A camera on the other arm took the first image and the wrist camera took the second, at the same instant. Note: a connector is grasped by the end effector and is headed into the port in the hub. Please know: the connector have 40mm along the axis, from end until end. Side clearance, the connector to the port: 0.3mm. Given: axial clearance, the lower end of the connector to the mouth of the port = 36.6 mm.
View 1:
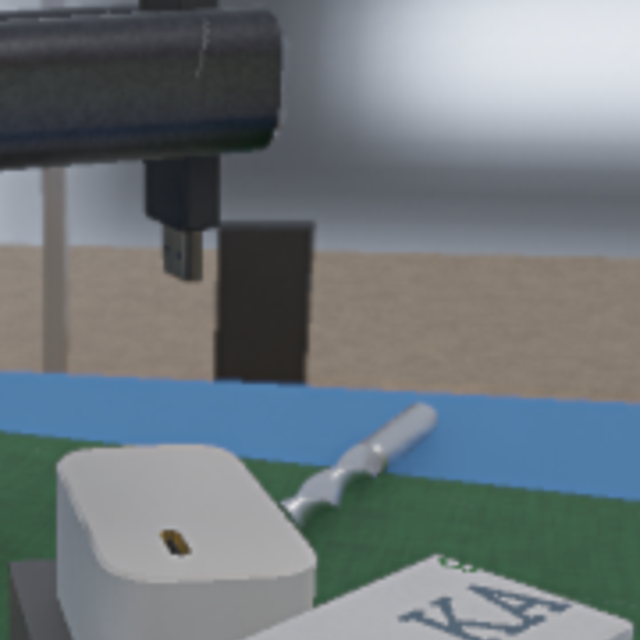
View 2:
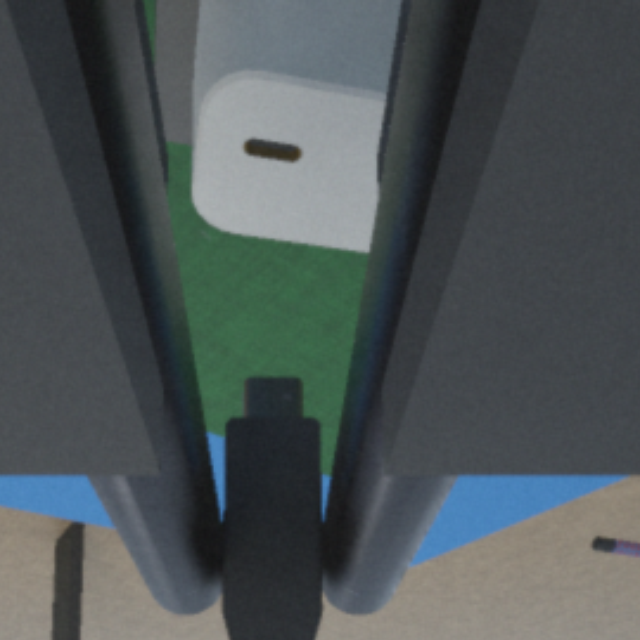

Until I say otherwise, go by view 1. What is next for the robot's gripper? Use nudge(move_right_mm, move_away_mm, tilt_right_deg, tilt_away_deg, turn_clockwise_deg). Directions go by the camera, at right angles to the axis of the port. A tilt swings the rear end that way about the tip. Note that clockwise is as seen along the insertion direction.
nudge(0.0, -0.1, 2, 1, 11)

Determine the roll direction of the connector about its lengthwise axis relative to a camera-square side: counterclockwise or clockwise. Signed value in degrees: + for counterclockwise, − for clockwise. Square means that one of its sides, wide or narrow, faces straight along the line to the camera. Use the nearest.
24

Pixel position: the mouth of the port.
(175, 542)

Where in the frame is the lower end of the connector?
(182, 276)

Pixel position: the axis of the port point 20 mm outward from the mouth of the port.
(179, 401)

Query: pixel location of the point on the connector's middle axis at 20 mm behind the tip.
(179, 117)

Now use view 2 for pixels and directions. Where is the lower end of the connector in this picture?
(273, 380)

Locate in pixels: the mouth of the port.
(272, 150)

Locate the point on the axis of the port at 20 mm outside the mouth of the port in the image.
(272, 273)

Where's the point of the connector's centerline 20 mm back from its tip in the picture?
(272, 513)

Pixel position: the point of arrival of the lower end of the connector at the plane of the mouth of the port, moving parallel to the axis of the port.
(273, 150)

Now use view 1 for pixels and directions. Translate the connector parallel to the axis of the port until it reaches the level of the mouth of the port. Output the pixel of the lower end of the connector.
(175, 542)

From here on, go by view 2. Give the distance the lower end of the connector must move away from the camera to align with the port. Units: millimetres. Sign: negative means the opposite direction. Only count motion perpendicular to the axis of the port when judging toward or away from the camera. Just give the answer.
0.0
